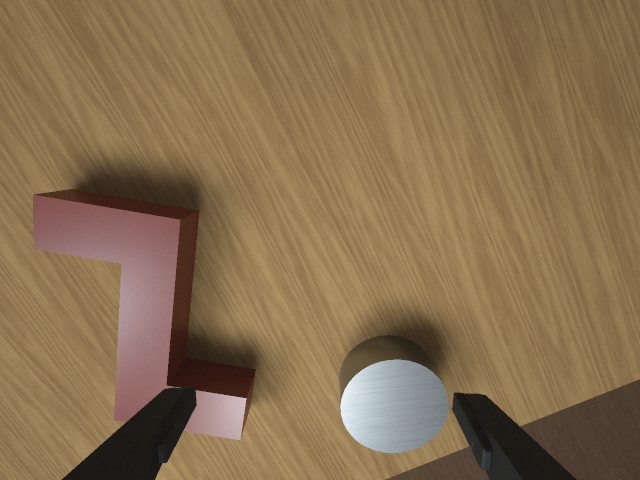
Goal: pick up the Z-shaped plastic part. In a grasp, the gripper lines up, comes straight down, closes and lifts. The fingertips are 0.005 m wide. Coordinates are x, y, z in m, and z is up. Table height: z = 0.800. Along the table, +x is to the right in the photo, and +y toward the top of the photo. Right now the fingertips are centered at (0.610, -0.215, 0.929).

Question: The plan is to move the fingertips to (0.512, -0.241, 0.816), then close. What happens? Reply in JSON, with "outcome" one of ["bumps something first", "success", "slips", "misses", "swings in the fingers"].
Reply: {"outcome": "success"}
